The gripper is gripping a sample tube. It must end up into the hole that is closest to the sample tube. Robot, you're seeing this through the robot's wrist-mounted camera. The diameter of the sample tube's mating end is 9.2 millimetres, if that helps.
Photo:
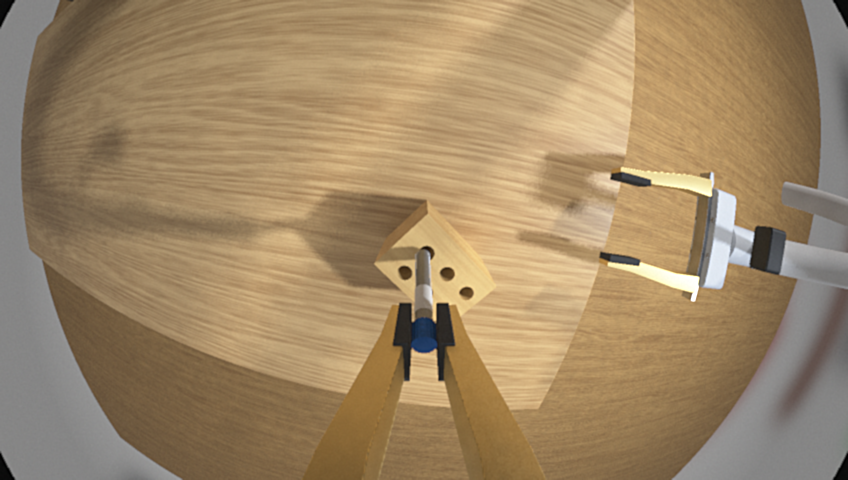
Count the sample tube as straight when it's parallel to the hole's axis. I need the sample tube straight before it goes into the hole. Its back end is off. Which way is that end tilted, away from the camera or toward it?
Away from the camera.

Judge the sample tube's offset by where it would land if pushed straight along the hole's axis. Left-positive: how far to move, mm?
-2.7 mm
